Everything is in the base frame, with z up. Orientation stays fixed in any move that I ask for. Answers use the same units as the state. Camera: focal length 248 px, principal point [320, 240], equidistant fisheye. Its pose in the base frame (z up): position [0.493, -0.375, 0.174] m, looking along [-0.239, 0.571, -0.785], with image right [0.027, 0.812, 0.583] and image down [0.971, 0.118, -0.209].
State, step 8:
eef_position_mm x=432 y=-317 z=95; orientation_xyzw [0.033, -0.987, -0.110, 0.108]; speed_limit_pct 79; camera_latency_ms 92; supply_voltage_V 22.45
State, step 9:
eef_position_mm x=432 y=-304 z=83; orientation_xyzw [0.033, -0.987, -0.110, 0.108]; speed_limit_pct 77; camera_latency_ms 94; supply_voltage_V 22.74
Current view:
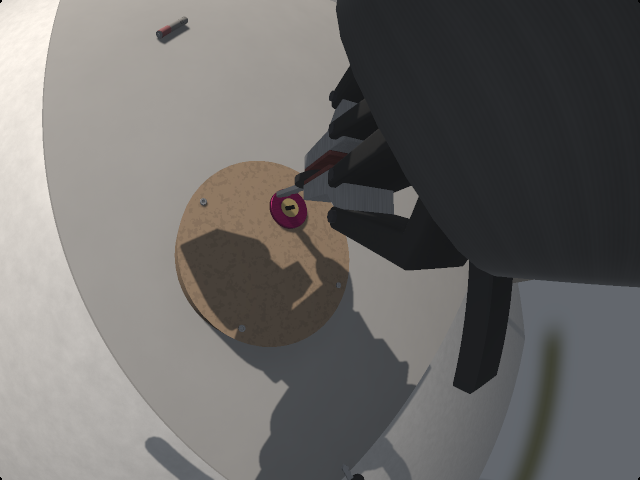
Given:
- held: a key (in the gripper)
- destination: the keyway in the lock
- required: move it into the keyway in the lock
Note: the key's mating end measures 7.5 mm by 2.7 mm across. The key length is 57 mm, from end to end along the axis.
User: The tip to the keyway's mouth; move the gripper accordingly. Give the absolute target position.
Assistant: x=438 y=-293 z=79

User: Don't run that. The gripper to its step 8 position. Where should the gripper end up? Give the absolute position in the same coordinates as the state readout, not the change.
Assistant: x=432 y=-317 z=95
